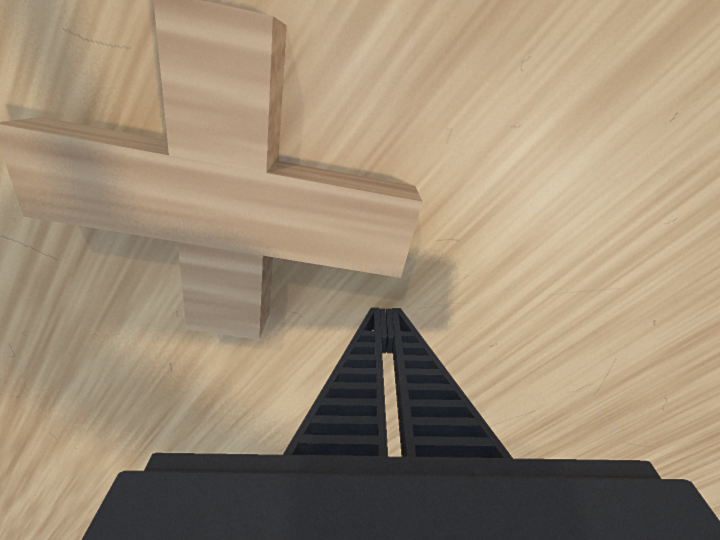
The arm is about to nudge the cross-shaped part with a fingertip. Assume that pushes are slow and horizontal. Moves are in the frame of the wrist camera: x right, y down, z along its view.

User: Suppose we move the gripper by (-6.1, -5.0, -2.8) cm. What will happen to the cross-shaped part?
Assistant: It slides along with almost no turn.
